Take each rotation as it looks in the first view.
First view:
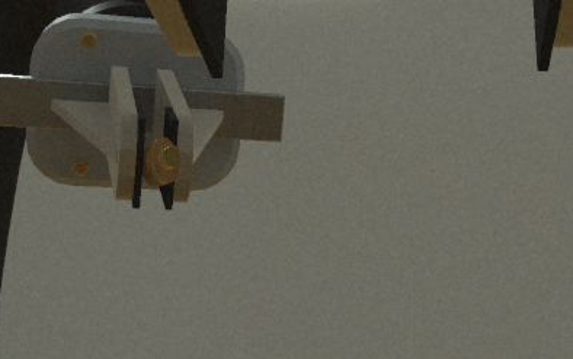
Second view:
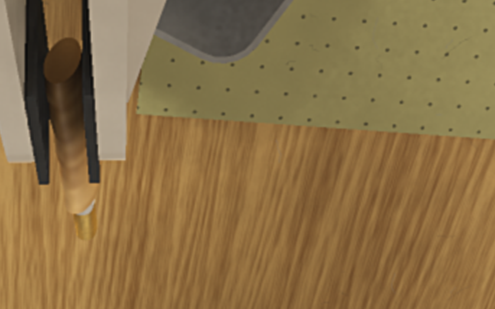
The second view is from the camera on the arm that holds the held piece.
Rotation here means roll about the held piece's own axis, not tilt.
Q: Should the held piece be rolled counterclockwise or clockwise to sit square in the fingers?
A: Clockwise
